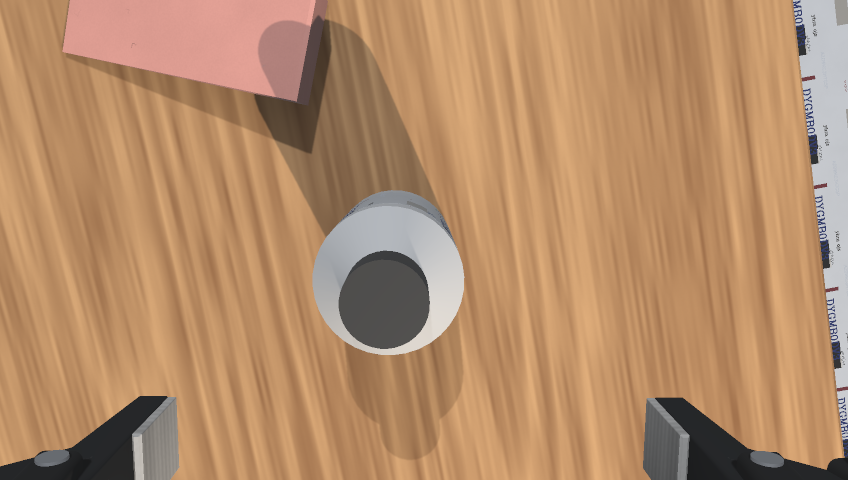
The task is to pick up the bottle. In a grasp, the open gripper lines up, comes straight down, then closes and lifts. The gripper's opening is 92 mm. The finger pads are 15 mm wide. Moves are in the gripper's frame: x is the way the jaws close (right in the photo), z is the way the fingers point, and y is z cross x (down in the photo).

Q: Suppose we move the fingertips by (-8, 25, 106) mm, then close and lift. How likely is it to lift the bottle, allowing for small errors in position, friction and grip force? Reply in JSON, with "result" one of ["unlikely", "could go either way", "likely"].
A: {"result": "unlikely"}

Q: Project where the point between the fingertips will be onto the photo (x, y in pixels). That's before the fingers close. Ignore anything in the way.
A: (390, 377)

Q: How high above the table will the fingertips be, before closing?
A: 95 mm

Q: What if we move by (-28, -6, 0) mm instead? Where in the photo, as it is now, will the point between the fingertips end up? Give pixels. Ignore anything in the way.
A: (271, 405)

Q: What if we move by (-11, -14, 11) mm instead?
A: (359, 350)
